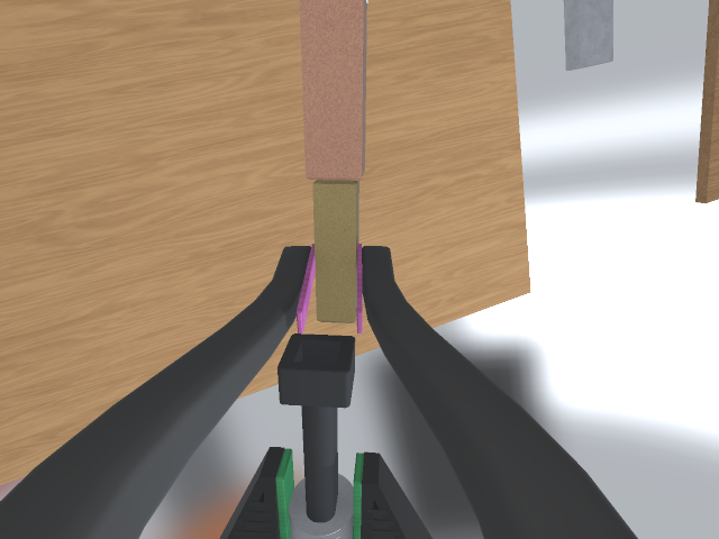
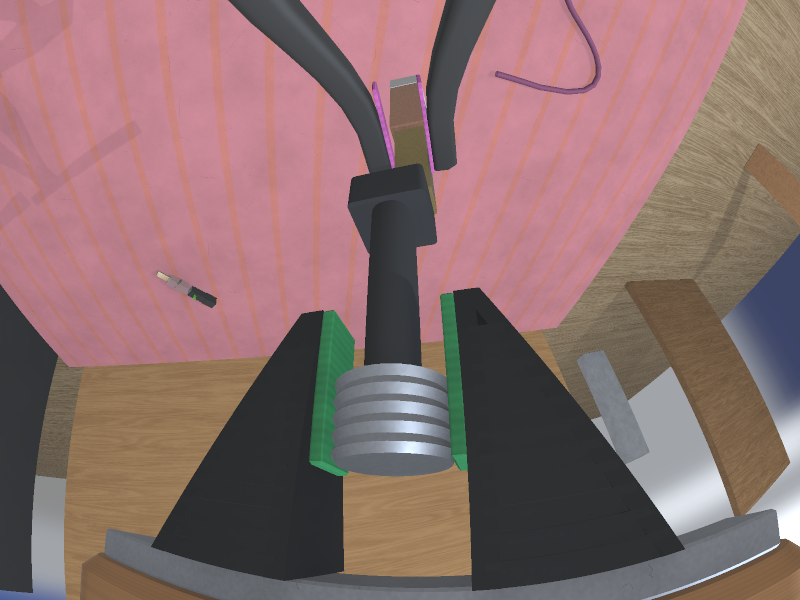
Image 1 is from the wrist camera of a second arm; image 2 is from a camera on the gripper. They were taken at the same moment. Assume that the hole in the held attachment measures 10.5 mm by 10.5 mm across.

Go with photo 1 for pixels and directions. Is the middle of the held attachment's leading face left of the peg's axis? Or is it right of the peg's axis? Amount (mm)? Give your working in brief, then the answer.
Leading end at (318, 351), peg at (338, 315)
Gap along the axis ≈ 5.7 mm
Pushed straight on, it lands at (318, 331)
Its miss has a component of 20.6 px left
Scale that way ≈ 3.89 px/mm
Offset = 20.6 / 3.89 = 5.3 mm
Answer: left, 5.3 mm
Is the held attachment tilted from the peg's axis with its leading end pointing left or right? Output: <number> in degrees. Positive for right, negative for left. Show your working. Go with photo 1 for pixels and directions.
Leading end at (318, 351)
50 mm back along its center line: (322, 499)
If it were straight, that would be at (322, 499)
The difference has a component of 0.0 px left
At about 3.42 px/mm, that's 0.0 / 3.42 = 0.0 mm
Its back end leans asin(0.0 / 50) = 0° that way
Answer: 0
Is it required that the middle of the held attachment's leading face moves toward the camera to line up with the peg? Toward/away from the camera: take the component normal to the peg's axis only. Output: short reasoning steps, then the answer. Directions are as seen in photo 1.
Photo 1: leading end at (318, 351), peg at (338, 315)
Photo 2: leading end at (394, 196), peg at (416, 205)
Let g be the gap along the axis, d the offset away from photo 1's camera, and s the offset to the right in photo 1
s ≈ -5.3 mm
In photo 1 it looks 8.8 mm out along the axis: 0.89 g - 0.45 d - 0.01 s = 8.8
In photo 2 it looks -2.6 mm out along the axis: 0.64 g + 0.77 d - 0.01 s = -2.6
Solving: g = 5.7 mm, d = -8.2 mm
Answer: no
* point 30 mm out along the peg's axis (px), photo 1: (339, 408)
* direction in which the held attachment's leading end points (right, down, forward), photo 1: [0.01, -0.94, -0.35]
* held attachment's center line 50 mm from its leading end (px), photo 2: (394, 388)
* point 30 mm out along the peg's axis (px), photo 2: (421, 293)
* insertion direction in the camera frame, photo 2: [0.00, -0.83, 0.56]
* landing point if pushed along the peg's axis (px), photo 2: (394, 183)
